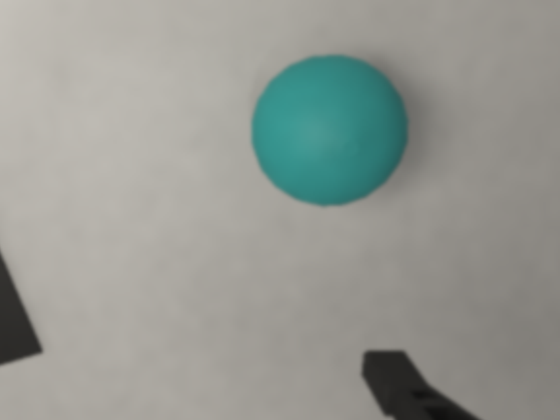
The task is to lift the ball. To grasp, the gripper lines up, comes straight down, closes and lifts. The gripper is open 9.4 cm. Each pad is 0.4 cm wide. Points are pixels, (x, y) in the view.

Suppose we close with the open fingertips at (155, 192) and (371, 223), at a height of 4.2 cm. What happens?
The fingers miss it, and close on air.
